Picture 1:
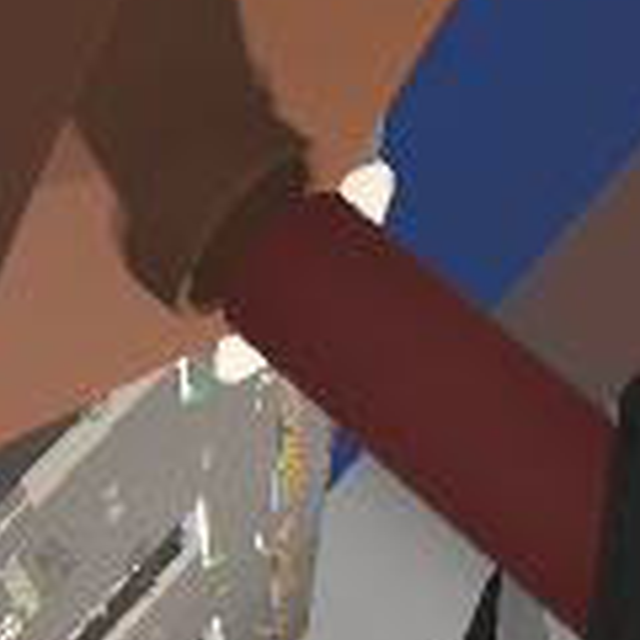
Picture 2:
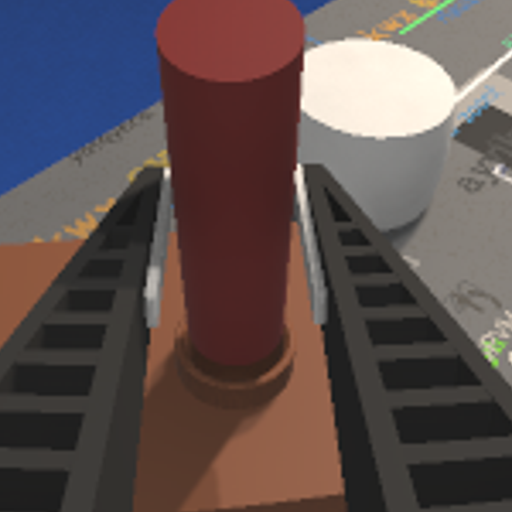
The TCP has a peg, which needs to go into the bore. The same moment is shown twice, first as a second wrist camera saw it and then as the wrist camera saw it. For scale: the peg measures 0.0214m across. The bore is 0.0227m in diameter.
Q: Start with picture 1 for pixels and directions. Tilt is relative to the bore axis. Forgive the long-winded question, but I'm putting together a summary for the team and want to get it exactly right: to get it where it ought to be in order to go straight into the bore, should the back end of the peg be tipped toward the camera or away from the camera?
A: Away

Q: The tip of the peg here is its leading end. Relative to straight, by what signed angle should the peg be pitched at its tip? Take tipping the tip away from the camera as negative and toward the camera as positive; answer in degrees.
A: +10°
